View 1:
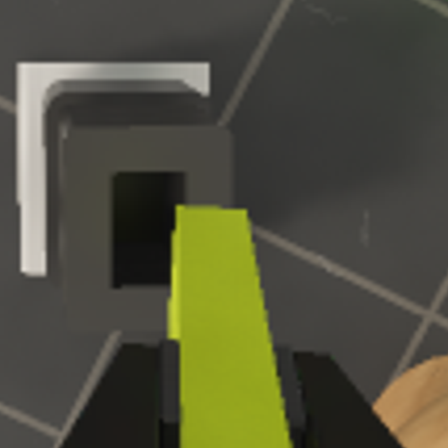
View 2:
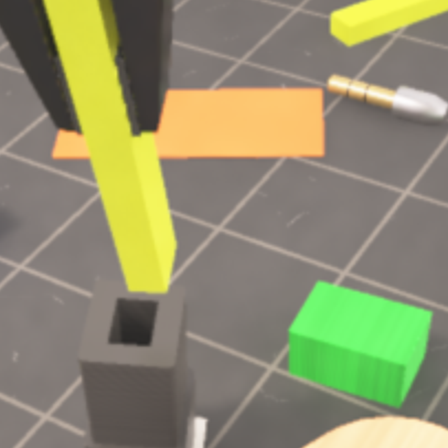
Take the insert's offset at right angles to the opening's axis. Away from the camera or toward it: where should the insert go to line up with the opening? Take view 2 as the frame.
Away from it
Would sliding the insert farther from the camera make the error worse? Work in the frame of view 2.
No
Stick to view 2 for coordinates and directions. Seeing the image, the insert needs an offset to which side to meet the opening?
The left
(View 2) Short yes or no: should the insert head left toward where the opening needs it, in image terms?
Yes
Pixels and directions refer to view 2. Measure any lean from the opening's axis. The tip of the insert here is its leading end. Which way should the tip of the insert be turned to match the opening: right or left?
Left
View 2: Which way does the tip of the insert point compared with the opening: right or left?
Right
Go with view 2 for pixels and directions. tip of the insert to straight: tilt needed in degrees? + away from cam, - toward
-7°
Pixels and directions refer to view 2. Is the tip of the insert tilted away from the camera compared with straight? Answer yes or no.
yes
